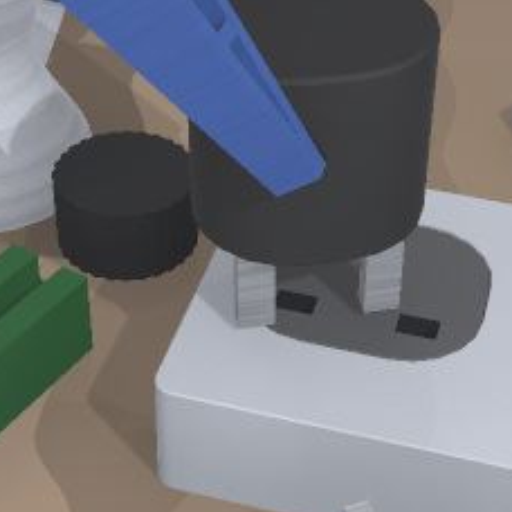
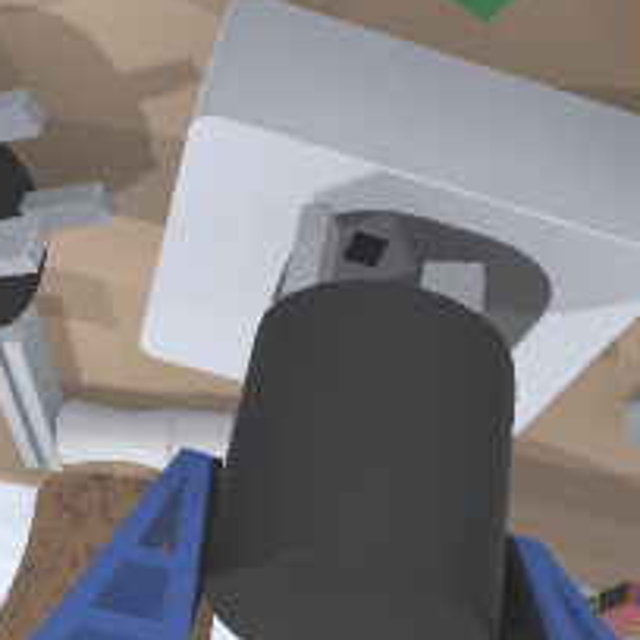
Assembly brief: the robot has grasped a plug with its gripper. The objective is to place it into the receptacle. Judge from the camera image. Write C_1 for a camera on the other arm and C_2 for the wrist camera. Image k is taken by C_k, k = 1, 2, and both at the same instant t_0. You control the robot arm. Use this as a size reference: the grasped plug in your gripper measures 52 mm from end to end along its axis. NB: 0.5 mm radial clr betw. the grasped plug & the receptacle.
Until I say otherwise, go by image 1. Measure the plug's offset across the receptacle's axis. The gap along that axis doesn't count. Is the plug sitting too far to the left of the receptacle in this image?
Yes
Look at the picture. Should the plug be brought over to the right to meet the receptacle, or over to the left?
right
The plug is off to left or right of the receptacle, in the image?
Left
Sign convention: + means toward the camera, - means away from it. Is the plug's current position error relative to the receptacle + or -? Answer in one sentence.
The error is +.
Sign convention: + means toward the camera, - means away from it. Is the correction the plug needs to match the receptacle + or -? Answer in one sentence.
The correction is -.
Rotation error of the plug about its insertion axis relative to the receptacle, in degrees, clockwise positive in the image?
-26
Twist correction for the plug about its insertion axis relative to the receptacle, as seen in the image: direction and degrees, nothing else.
clockwise 26°
